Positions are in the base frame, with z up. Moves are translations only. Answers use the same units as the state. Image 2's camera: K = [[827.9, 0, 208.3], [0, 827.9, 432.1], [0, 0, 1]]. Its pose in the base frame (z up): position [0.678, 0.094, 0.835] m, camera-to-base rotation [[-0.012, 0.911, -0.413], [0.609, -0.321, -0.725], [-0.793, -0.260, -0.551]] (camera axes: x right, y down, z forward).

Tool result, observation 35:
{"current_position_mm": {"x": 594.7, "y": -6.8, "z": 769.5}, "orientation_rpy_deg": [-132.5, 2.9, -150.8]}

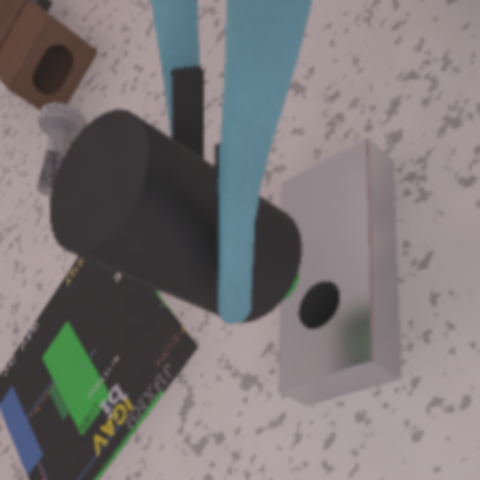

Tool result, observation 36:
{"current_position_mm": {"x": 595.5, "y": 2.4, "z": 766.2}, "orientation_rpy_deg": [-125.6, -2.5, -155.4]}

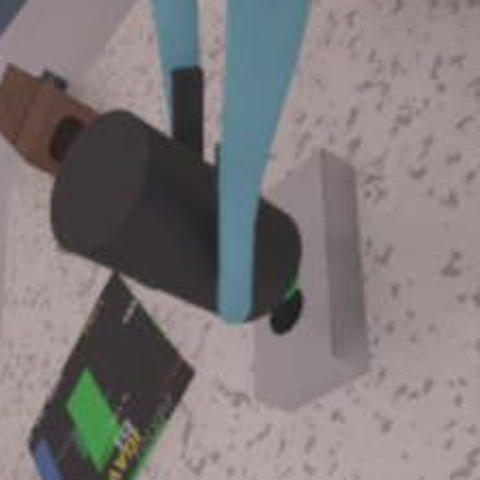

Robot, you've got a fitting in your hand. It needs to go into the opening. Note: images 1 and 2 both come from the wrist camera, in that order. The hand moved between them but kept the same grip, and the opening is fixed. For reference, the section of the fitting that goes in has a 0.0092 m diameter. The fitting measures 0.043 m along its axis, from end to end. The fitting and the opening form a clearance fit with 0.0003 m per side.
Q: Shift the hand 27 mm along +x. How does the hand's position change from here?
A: {"x": 27.0, "y": 0.0, "z": 0.0}
